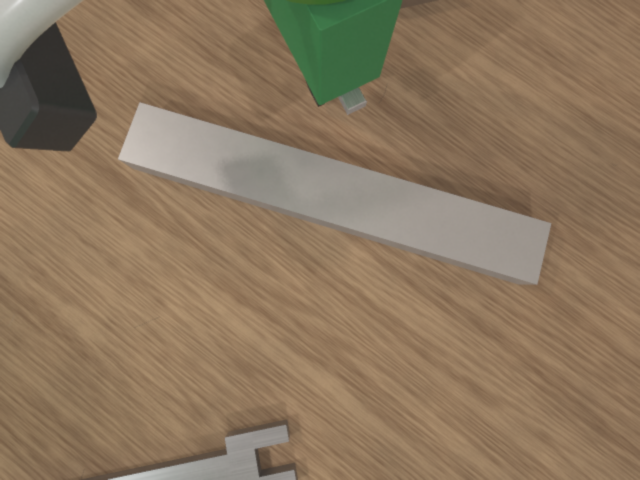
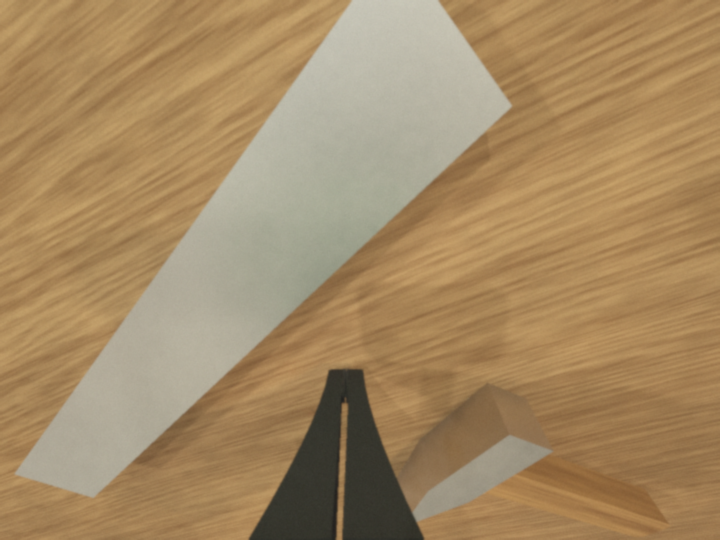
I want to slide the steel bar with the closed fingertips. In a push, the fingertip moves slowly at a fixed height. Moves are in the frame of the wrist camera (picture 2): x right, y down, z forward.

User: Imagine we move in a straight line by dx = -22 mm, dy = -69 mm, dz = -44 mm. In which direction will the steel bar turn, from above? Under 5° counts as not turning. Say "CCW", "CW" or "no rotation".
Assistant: CCW

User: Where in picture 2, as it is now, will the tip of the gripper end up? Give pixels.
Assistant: (269, 197)

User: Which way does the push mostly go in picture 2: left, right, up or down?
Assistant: up

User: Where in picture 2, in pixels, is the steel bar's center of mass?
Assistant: (180, 341)

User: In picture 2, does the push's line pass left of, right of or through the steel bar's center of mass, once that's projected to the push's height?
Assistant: Right of it
